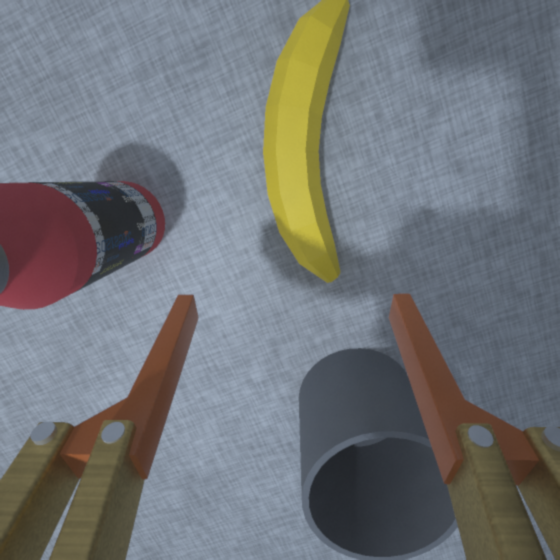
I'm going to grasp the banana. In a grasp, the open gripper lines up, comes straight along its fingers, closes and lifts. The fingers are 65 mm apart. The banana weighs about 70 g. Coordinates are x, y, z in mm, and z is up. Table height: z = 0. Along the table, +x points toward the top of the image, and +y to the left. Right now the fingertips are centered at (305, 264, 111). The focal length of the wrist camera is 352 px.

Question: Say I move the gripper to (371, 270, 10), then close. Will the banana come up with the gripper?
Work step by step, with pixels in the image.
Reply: Open fingertips: (225, 133) and (342, 131)
Their height above the table: 10 mm
Way in: clear.
The fingers overlap it by 20 mm from their tips.
Width at the pads: 31 mm
Once gripped, the pads press on it head-on.
Weight: about 70 g
Center of mass: (301, 151)
The pads can hold that.
Answer: Yes

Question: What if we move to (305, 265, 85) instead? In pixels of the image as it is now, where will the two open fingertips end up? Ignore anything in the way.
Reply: (211, 284) and (372, 283)

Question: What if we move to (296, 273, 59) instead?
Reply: (206, 288) and (340, 287)
